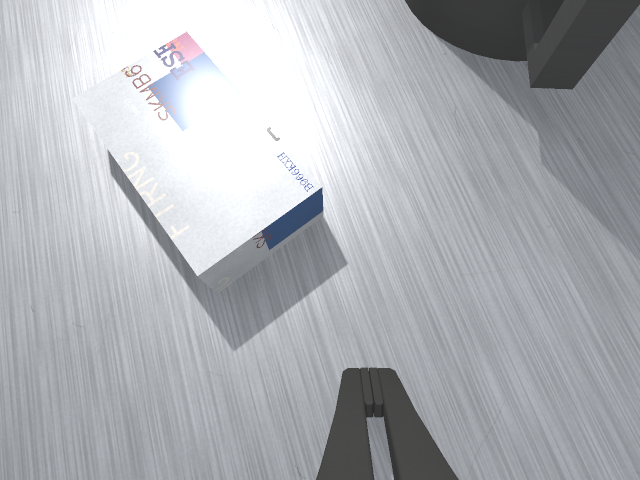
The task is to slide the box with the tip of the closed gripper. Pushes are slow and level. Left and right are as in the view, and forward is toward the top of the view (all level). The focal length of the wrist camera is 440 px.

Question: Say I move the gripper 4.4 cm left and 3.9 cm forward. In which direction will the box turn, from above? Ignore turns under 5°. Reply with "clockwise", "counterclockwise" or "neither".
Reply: clockwise

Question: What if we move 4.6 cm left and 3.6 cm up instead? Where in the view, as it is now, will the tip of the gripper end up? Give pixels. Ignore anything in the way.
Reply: [137, 365]

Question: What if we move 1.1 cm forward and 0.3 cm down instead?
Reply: [366, 333]
